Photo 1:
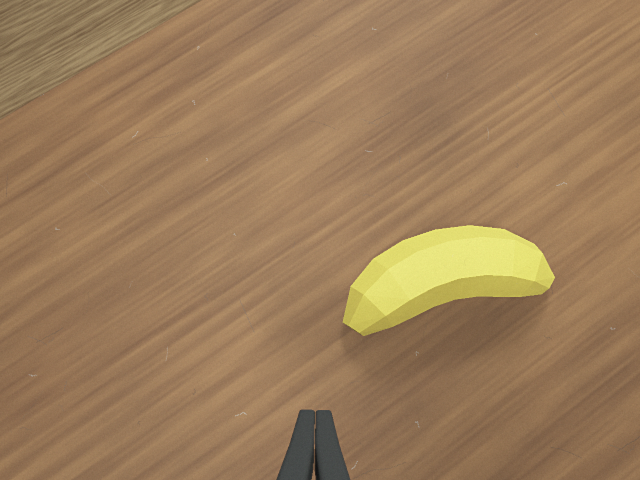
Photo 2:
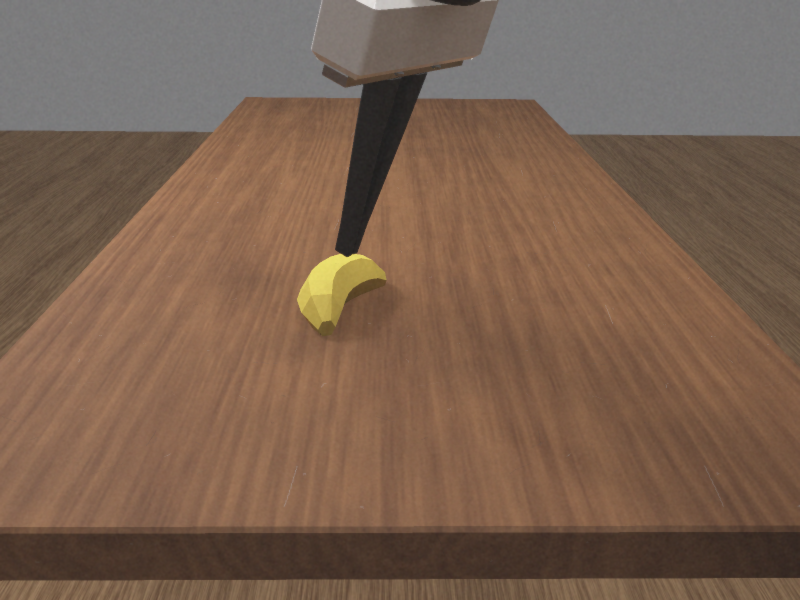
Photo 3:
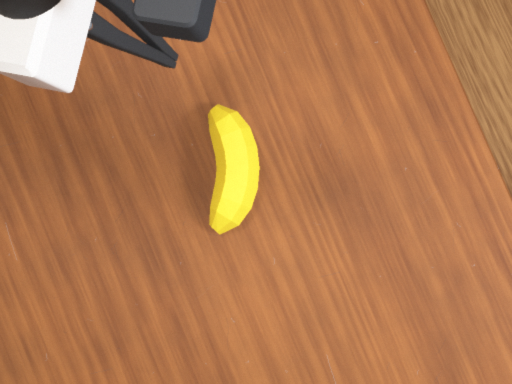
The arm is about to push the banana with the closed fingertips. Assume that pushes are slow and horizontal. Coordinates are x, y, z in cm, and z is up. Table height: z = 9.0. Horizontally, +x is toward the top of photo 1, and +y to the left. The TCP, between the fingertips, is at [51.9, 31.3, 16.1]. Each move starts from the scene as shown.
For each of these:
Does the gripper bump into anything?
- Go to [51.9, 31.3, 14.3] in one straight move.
No.
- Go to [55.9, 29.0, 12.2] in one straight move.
No.
